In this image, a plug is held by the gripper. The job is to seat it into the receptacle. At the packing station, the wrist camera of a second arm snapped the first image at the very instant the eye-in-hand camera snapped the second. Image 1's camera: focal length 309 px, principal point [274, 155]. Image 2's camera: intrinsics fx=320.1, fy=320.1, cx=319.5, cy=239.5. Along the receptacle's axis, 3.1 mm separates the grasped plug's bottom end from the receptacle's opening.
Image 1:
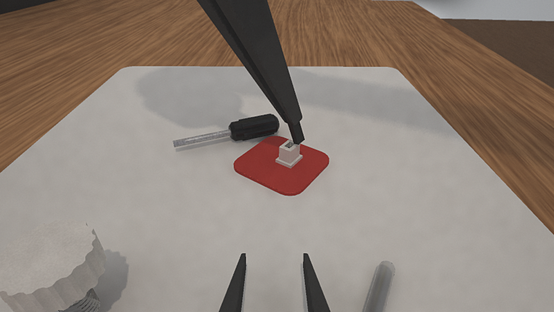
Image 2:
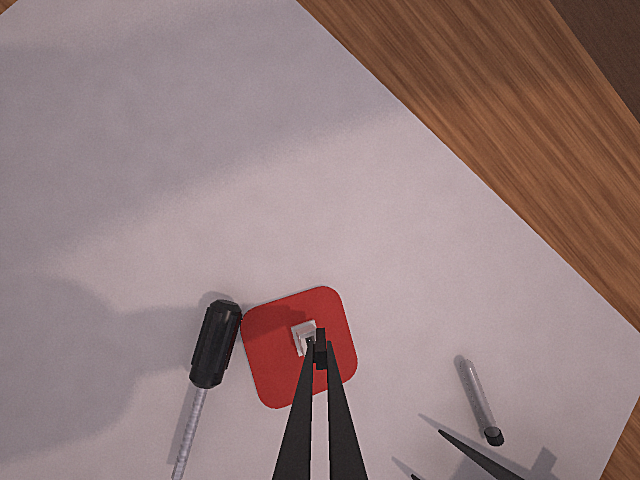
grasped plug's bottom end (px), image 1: [299, 141]
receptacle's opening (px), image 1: [289, 144]
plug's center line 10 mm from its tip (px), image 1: [296, 131]
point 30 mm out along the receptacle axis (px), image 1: [291, 111]
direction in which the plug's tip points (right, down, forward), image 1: [0.29, 0.82, 0.49]
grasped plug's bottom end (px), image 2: [321, 334]
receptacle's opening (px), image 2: [311, 343]
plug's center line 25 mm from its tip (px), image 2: [321, 357]
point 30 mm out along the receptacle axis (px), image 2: [324, 361]
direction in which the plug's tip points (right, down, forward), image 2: [0.00, -0.15, 0.99]
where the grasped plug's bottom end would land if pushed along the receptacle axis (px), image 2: [319, 333]
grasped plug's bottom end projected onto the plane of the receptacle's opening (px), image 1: [299, 145]
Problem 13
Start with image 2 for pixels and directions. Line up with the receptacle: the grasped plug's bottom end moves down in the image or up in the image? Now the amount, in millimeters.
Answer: down, 6 mm
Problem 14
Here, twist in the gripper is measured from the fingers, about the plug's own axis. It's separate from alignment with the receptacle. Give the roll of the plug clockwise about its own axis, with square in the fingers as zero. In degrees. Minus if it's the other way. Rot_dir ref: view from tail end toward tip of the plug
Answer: -4.3
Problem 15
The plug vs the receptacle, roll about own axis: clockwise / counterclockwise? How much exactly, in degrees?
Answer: clockwise, 10.2°
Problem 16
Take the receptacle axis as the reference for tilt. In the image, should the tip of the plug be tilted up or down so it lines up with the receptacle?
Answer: down
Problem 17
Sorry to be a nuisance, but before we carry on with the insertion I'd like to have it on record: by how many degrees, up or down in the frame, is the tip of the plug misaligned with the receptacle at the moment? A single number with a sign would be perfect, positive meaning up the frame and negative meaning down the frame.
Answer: +11.0°
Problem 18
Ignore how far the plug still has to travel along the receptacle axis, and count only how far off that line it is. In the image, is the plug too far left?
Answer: No
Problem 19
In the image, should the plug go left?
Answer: Yes
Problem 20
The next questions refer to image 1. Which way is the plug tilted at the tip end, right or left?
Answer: Right
